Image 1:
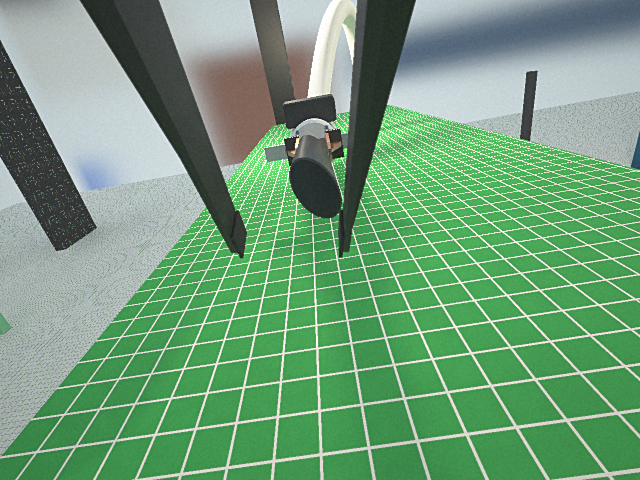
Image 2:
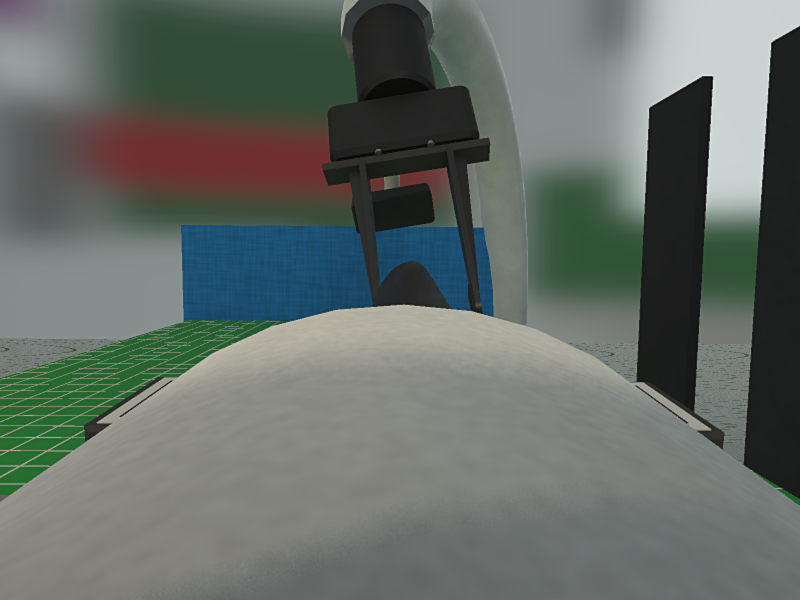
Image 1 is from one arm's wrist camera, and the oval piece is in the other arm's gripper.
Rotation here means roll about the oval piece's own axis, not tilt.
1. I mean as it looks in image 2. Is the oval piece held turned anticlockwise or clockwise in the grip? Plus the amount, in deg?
clockwise, 24.7°
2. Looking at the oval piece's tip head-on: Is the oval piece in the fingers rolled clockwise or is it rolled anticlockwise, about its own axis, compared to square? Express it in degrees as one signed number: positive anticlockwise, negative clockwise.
24.7
